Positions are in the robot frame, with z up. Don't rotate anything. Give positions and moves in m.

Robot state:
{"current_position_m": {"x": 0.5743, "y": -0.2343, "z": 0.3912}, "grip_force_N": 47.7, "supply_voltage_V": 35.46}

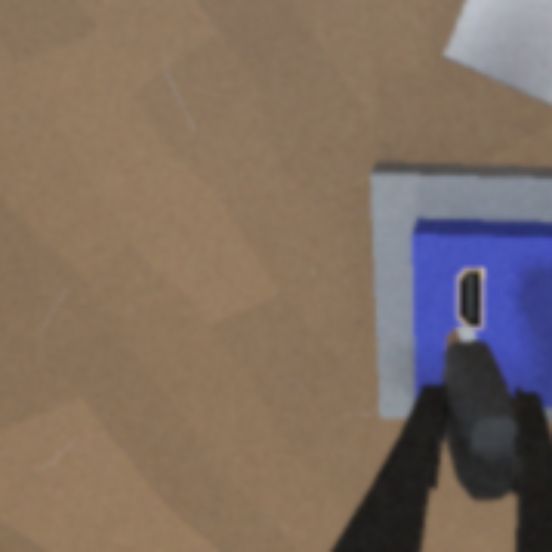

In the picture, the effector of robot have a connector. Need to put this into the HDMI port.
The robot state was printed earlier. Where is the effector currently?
{"x": 0.5743, "y": -0.2343, "z": 0.3912}
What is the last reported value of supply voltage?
35.46 V
